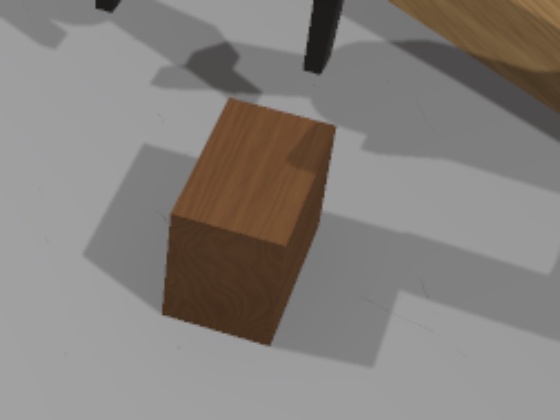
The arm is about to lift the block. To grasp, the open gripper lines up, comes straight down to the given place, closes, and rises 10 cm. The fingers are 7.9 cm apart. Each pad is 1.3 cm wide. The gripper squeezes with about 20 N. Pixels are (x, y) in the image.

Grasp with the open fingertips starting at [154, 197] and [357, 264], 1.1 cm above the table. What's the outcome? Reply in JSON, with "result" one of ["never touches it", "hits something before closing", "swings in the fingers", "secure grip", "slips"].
{"result": "secure grip"}
